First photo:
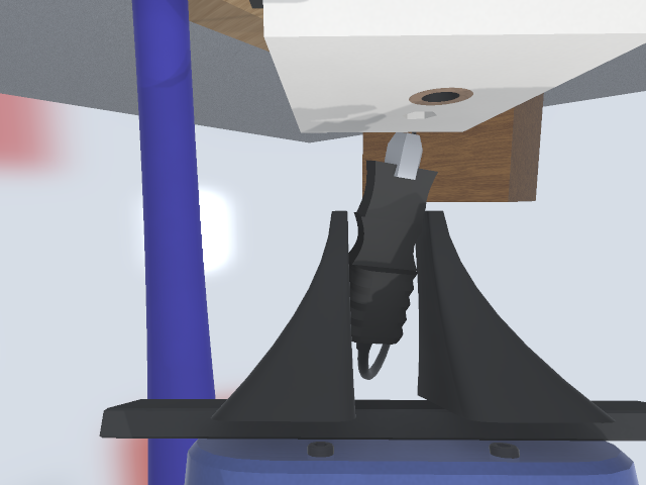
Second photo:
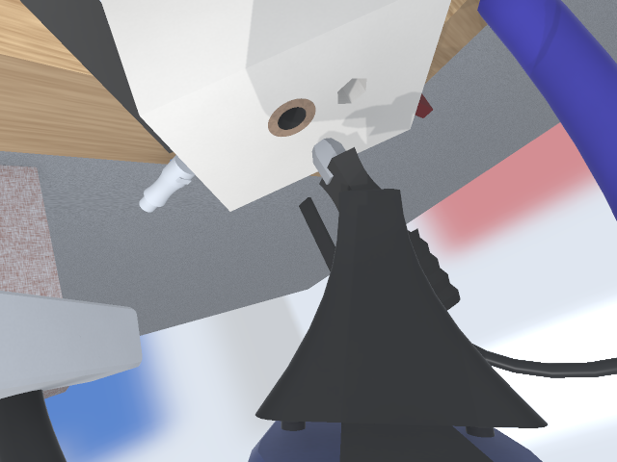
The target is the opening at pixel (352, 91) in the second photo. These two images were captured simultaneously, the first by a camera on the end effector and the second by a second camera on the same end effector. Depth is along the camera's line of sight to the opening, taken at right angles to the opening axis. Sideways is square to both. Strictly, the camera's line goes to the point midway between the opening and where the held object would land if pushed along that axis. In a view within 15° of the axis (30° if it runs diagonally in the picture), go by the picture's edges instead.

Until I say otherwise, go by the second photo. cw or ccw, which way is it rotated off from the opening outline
cw
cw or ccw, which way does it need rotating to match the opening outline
ccw
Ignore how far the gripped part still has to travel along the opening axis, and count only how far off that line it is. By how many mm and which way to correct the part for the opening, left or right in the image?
15.0 mm right
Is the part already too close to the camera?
No
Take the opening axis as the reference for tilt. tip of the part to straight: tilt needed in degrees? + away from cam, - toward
+11°
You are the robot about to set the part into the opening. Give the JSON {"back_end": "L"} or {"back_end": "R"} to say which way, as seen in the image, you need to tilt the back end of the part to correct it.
{"back_end": "L"}
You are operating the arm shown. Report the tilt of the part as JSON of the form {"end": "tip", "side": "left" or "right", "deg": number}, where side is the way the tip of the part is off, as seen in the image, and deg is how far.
{"end": "tip", "side": "left", "deg": 3}
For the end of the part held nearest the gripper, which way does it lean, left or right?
right
